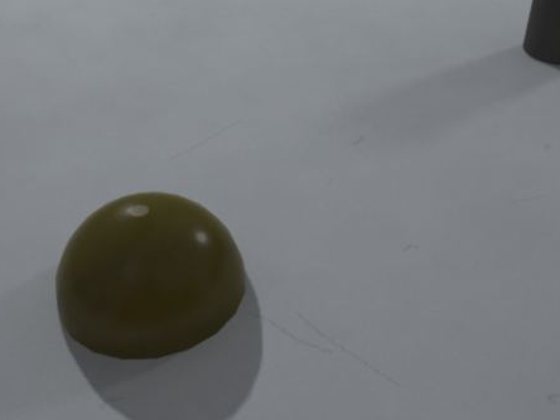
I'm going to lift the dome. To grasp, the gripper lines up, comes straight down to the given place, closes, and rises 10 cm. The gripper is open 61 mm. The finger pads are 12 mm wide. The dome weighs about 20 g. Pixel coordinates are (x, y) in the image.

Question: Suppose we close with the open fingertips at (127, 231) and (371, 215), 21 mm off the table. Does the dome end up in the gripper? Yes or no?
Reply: No
